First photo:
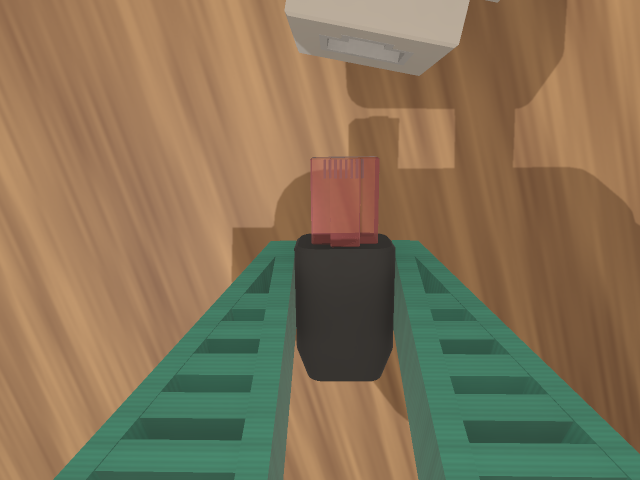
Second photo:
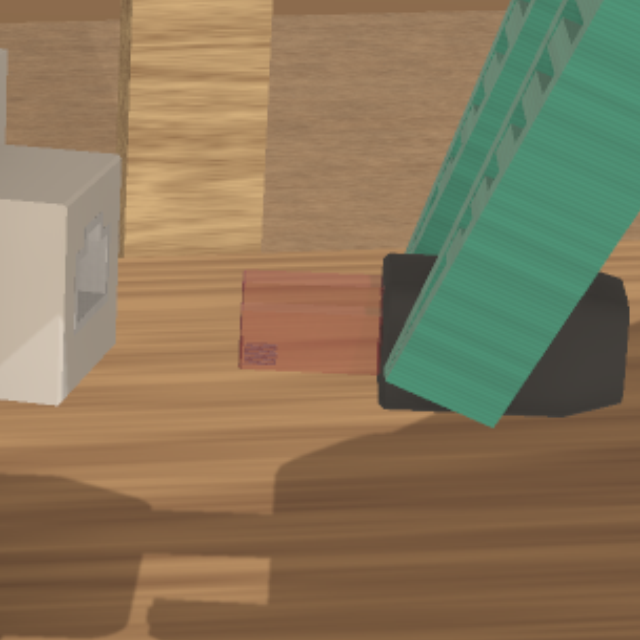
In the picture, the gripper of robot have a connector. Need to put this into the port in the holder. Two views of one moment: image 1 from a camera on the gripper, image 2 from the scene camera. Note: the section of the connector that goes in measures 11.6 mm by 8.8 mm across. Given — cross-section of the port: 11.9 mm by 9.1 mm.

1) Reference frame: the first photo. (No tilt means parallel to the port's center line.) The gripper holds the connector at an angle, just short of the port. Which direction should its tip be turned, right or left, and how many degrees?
Right, 11 degrees
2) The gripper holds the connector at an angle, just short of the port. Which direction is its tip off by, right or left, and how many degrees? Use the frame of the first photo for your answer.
Left, 11 degrees
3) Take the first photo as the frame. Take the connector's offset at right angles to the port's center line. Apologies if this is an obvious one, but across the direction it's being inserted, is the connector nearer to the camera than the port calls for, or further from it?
further
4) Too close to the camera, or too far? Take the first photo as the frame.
Too far.
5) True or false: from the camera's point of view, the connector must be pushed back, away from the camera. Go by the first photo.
False
